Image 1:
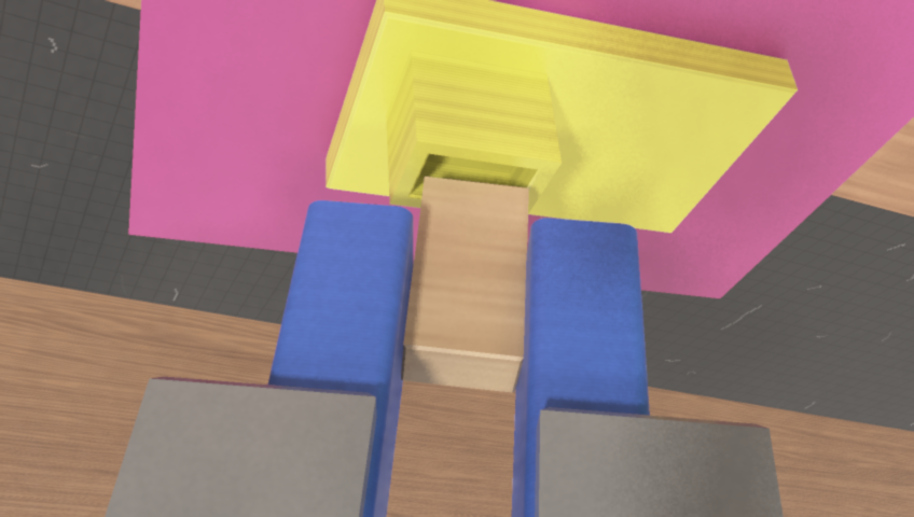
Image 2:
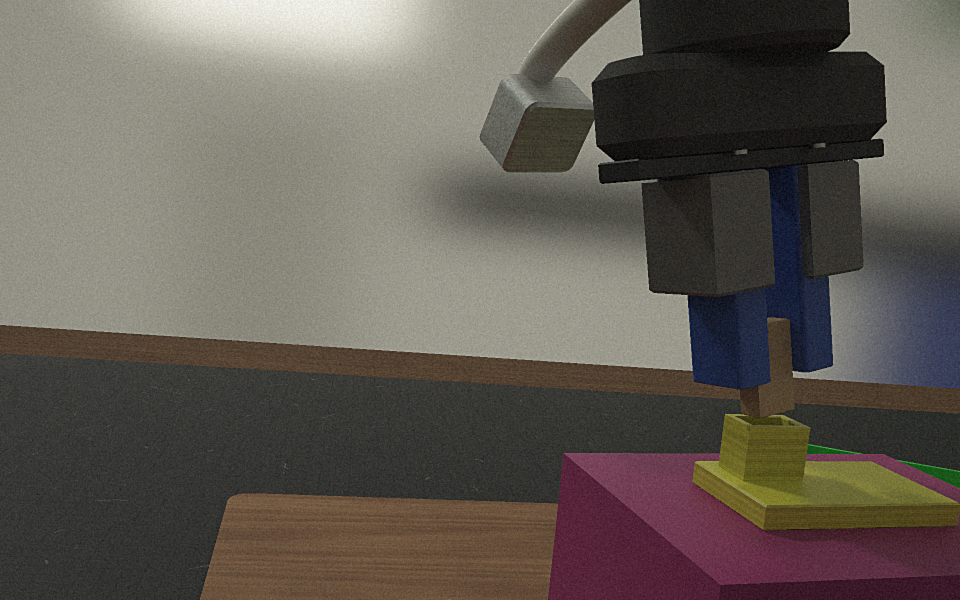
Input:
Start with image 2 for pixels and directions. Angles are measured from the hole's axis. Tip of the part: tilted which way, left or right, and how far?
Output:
10.3° to the right
